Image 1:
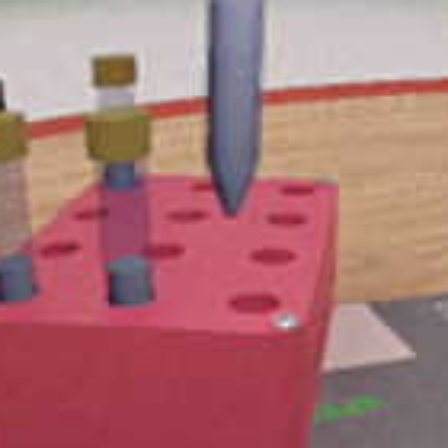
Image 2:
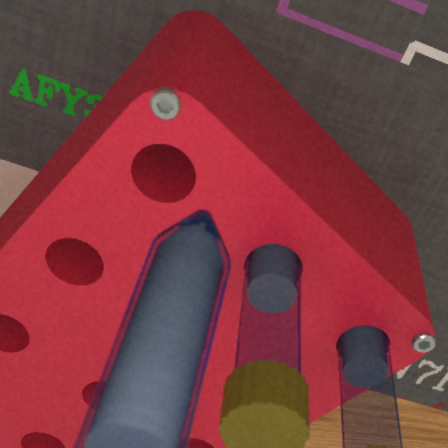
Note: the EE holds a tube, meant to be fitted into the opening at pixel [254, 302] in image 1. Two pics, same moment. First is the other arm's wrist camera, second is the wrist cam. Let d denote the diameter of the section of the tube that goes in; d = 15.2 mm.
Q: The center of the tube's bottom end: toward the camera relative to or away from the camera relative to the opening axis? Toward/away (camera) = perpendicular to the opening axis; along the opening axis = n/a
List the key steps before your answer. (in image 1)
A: Image 1: leading end at [230, 215], opening at [254, 302]
Image 2: leading end at [203, 217], opening at [163, 174]
Let g be the gap along the axis, d the offset away from image 1's camera, and s the offset to the right in image 1
s ≈ -6.2 mm
In image 1 it looks 23.4 mm out along the axis: 0.91 g + 0.42 d + 0.01 s = 23.4
In image 2 it looks 5.3 mm out along the axis: 0.51 g + 0.83 d - 0.21 s = 5.3
Solving: g = 32.9 mm, d = -15.4 mm
Final answer: toward
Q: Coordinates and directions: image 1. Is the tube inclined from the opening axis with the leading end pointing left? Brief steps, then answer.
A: Leading end at [230, 215]
50 mm back along its center line: [235, 27]
If it were straight, that would be at [227, 28]
The difference has a component of 7.3 px right
At about 4.06 px/mm, that's 7.3 / 4.06 = 1.8 mm
Its rear end leans asin(1.8 / 50) = 2° that way, so its leading end points left
Final answer: yes
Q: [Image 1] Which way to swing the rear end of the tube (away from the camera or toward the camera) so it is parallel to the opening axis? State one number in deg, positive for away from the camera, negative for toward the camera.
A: -5
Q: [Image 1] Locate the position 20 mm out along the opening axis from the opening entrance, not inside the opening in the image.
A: [253, 240]
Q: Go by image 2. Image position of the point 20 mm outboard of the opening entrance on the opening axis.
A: [150, 219]
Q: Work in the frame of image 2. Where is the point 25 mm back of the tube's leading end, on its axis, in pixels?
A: [177, 301]
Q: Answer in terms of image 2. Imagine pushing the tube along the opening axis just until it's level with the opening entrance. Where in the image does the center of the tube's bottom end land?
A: [218, 141]
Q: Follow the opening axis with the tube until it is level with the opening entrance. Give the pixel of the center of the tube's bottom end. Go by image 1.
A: [233, 325]
